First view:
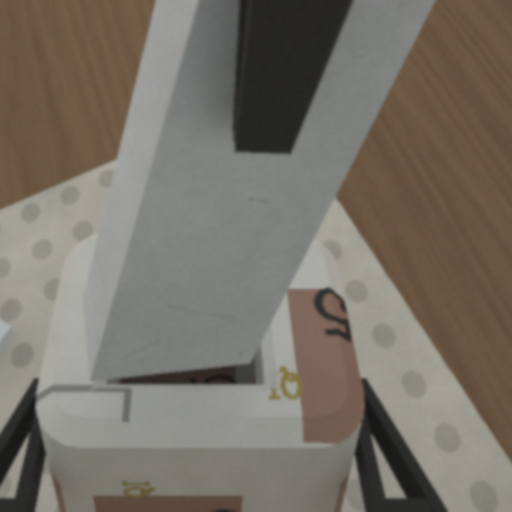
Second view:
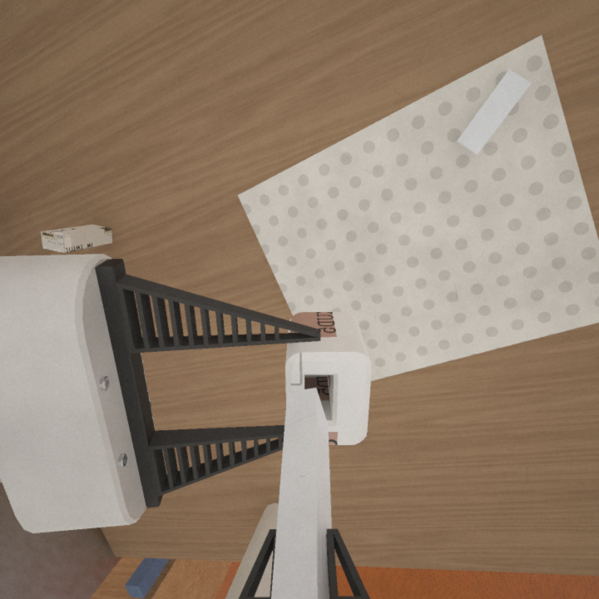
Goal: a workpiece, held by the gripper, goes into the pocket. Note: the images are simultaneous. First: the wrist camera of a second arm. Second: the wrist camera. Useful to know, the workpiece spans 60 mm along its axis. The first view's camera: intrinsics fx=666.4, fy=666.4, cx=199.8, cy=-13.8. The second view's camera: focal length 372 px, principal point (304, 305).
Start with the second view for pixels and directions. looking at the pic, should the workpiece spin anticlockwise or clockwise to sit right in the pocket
clockwise
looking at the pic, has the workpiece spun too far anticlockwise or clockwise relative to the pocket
anticlockwise
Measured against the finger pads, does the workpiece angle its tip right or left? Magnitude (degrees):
2 deg right
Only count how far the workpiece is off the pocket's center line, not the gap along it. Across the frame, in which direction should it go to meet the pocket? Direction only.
right
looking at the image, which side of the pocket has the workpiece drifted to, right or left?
left
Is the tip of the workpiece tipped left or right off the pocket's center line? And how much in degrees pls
2 deg right
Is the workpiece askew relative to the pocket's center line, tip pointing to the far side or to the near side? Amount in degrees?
13 deg to the near side
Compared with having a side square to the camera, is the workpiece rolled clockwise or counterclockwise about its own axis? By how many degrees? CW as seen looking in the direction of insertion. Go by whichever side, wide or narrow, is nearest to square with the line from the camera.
14 deg counterclockwise
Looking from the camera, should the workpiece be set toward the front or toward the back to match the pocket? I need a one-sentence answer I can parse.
It should be set toward the back.
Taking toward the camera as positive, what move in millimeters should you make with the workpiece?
-3 mm
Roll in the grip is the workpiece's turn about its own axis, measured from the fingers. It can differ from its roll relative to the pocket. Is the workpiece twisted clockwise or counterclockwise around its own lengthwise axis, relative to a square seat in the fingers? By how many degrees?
14 deg counterclockwise
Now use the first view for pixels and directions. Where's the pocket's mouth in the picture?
(185, 338)
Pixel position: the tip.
(165, 331)
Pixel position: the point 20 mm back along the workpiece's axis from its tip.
(202, 231)
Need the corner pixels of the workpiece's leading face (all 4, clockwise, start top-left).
(82, 299), (229, 288), (250, 363), (89, 381)
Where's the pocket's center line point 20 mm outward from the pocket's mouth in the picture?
(184, 241)
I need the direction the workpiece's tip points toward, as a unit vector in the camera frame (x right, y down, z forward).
[-0.23, 0.83, 0.51]
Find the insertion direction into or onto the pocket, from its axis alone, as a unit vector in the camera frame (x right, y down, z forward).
[0.00, 0.86, 0.50]
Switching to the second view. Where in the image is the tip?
(308, 408)
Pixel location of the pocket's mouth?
(318, 400)
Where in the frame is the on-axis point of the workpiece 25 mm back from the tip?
(307, 473)
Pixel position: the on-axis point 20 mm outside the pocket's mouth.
(321, 436)
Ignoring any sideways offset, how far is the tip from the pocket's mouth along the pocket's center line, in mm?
8 mm
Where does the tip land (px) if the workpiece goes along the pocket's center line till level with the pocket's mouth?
(308, 395)
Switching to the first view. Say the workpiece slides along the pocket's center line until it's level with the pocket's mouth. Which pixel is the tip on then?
(167, 368)
